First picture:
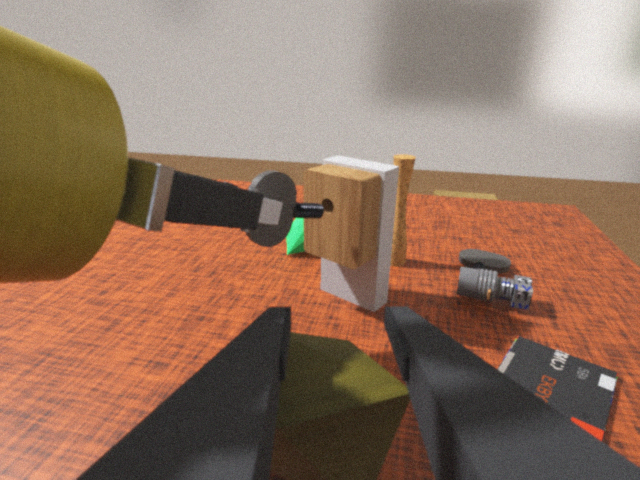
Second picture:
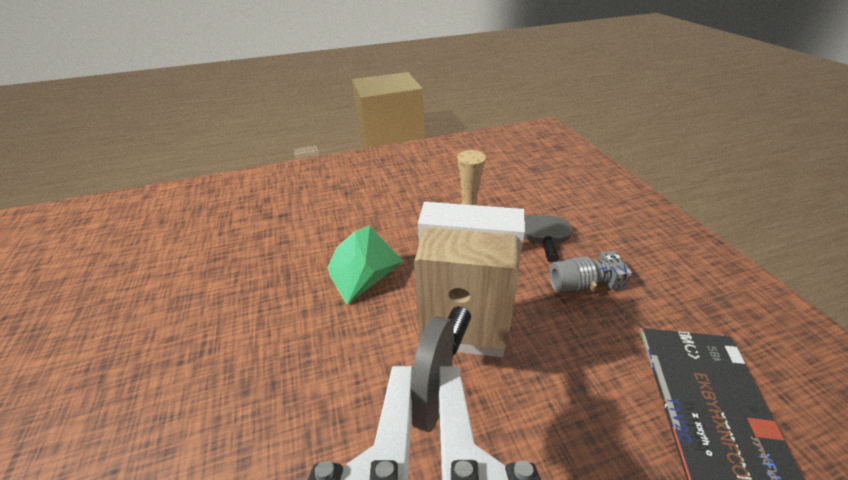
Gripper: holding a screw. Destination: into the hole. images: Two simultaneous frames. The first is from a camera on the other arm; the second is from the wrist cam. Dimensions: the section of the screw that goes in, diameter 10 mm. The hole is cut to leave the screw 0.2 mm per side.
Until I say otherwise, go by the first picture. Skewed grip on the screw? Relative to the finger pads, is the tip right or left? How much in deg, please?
Right, 20°
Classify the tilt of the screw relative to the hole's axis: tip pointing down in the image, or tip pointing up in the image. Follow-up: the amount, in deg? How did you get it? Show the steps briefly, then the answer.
Tip at [319, 211]
20 mm back along its center line: [294, 210]
If it were straight, that would be at [298, 219]
The difference has a component of 9.9 px up in the image
At about 1.65 px/mm, that's 9.9 / 1.65 = 6.0 mm
Its rear end leans asin(6.0 / 20) = 17° that way, so its tip points down in the image
Final answer: Down, 17°
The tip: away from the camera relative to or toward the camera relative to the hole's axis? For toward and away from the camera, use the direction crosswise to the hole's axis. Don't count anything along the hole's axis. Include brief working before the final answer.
The first picture: tip at [319, 211], hole at [327, 206]
The second picture: tip at [461, 314], hole at [459, 295]
Let g be the gap along the axis, d the offset away from the first picture's camera, and s the offset downward in the first picture
s ≈ 1.1 mm
In the first picture it looks 6.1 mm out along the axis: 0.67 g + 0.75 d = 6.1
In the second picture it looks 2.0 mm across the axis (right is positive): -0.84 d + 0.54 s = 2.0
Solving: g = 11.0 mm, d = -1.7 mm
Final answer: Toward
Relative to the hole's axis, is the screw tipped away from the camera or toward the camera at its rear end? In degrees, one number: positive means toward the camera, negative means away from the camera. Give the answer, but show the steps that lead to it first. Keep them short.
Tip at [319, 211]
20 mm back along its center line: [294, 210]
If it were straight, that would be at [298, 219]
The difference has a component of 1.1 px away from the camera
At about 1.14 px/mm, that's 1.1 / 1.14 = 1.0 mm
Its rear end leans asin(1.0 / 20) = 3° that way, so its tip points toward the camera
Final answer: -3
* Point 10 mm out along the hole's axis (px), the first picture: [317, 209]
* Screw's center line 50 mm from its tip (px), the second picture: [421, 398]
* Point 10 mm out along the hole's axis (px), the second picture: [457, 312]
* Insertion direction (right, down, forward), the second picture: [0.16, -0.64, 0.75]
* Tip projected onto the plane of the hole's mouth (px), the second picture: [463, 296]
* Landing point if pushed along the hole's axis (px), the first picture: [329, 206]
